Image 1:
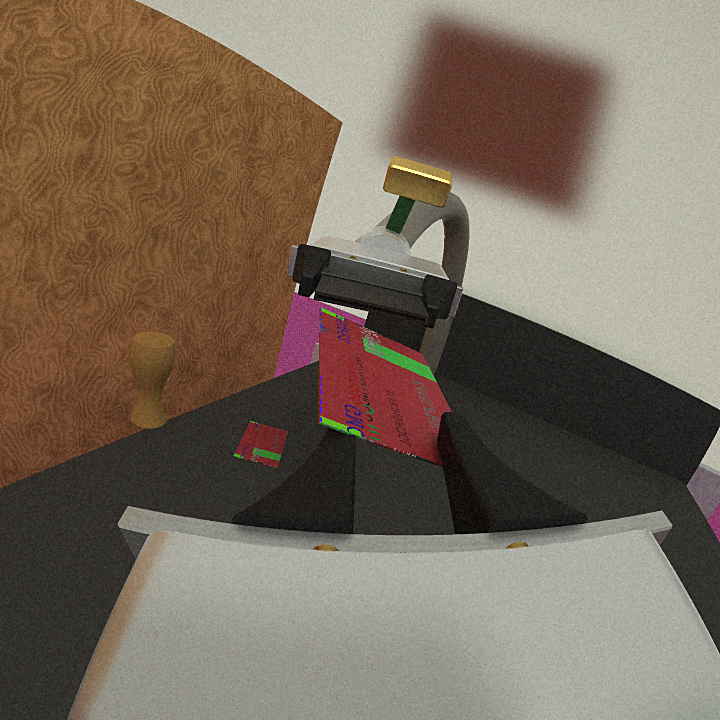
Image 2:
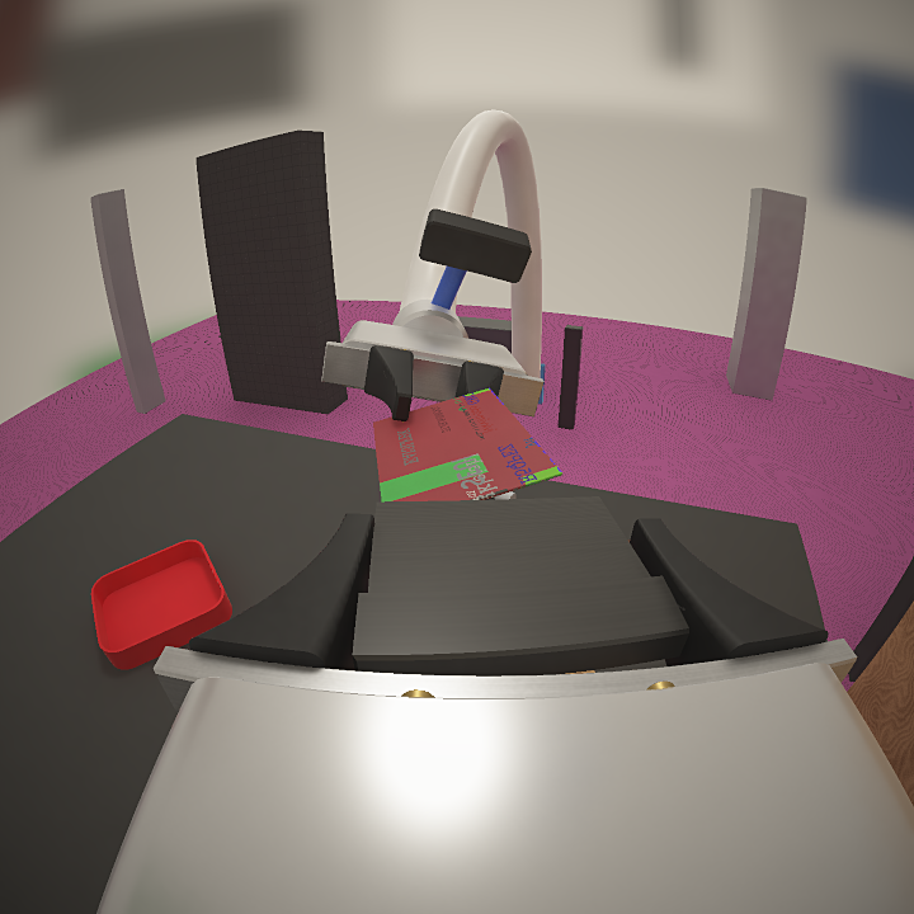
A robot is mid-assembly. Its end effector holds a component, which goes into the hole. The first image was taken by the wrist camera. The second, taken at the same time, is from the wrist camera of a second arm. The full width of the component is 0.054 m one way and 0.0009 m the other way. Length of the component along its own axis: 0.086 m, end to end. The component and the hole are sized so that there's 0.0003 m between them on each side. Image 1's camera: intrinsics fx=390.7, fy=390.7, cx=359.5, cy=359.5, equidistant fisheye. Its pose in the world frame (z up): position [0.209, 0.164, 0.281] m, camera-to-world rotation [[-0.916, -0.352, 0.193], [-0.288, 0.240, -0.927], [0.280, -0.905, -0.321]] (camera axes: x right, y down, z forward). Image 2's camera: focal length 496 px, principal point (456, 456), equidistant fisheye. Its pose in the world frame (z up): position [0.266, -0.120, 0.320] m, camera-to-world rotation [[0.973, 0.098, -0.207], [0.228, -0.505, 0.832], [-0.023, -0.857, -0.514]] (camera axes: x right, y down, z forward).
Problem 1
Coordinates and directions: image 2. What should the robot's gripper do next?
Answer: Swing the component's rear end 6 degrees right, pivoting on its leading end. Turn it 15 degrees counterclockwise, as seen from its rear end. Shift the component 4 mm right and 6 mm toward the camera. Then slide it straight in.

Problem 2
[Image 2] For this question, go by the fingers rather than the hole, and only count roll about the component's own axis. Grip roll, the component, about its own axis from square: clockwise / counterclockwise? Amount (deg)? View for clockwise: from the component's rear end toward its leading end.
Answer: clockwise, 25 degrees

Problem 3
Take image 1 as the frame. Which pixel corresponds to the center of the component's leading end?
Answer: (373, 332)

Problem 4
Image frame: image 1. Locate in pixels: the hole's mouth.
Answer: (372, 307)

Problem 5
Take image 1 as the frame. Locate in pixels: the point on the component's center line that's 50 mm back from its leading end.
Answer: (390, 387)

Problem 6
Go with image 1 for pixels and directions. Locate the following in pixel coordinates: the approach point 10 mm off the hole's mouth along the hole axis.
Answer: (372, 314)

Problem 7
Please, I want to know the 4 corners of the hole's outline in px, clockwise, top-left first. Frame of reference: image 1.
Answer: (319, 294), (423, 318), (423, 321), (318, 297)

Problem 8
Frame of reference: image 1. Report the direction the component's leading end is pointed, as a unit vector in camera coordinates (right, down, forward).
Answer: [-0.09, -0.45, 0.89]

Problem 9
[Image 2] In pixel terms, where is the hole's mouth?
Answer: (491, 507)

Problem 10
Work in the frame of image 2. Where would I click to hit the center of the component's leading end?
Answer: (475, 501)

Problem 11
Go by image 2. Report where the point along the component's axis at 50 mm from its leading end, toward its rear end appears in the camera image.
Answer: (445, 436)

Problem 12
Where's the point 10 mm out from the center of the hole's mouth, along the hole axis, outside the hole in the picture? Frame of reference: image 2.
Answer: (485, 488)

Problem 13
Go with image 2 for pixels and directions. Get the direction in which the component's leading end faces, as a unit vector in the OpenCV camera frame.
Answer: [0.19, 0.41, -0.89]

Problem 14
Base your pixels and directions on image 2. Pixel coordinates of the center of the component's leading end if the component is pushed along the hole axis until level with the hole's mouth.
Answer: (482, 530)

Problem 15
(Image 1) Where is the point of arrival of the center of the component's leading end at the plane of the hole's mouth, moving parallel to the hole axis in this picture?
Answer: (372, 321)

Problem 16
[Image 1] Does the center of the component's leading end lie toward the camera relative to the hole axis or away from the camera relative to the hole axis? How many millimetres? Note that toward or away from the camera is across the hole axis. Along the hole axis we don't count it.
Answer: away, 7 mm

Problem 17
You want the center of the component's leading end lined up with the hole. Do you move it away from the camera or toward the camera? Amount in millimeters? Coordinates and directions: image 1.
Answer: toward, 7 mm

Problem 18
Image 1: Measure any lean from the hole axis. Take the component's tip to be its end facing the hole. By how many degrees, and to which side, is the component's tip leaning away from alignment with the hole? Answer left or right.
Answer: 6 degrees, left

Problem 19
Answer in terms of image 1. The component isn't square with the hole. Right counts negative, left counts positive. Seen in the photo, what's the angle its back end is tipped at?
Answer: -6°
